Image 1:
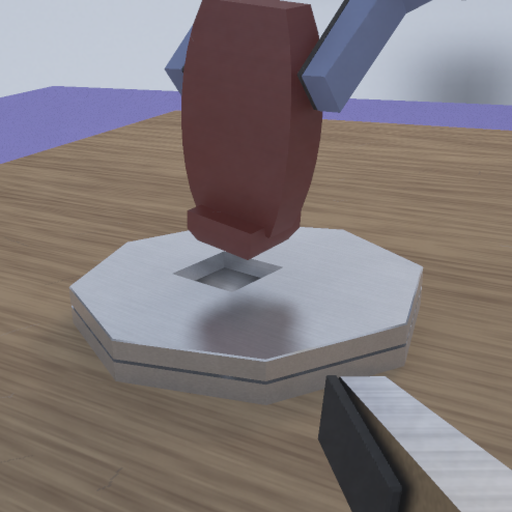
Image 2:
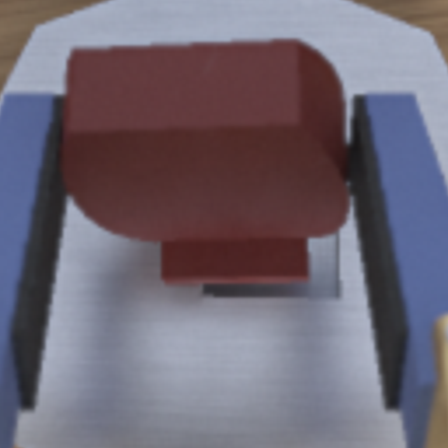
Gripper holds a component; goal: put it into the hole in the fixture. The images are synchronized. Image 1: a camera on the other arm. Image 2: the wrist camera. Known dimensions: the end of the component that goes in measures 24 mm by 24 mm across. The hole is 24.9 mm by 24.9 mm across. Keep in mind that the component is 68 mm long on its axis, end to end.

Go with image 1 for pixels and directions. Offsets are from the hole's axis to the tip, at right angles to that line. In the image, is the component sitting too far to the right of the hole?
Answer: Yes
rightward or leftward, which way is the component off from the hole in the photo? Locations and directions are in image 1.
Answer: rightward
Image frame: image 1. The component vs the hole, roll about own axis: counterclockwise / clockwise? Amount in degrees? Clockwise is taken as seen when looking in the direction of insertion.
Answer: Counterclockwise, 1°
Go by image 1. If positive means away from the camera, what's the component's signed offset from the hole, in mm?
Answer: -4 mm
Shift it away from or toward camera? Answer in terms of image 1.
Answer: Away
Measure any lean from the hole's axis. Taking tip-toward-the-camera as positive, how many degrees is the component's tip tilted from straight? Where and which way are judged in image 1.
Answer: -6 degrees
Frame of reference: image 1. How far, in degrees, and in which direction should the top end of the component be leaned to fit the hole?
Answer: 4° to the left
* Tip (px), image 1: (242, 239)
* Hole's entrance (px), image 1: (227, 270)
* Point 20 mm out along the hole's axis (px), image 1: (225, 209)
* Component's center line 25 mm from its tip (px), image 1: (246, 160)
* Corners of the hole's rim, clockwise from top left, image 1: (171, 273), (223, 251), (283, 267), (231, 292)
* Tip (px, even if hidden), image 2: (239, 218)
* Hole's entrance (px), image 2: (271, 229)
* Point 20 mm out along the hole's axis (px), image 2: (277, 206)
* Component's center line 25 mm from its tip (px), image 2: (223, 180)
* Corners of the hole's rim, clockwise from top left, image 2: (204, 161), (338, 164), (340, 298), (202, 296)
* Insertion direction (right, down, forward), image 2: [0.00, 0.31, 0.95]
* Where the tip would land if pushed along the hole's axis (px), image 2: (237, 230)
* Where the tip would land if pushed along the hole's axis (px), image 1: (243, 274)
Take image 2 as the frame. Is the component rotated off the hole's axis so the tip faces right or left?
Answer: Right
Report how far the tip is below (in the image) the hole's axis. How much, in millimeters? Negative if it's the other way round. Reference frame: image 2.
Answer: 0
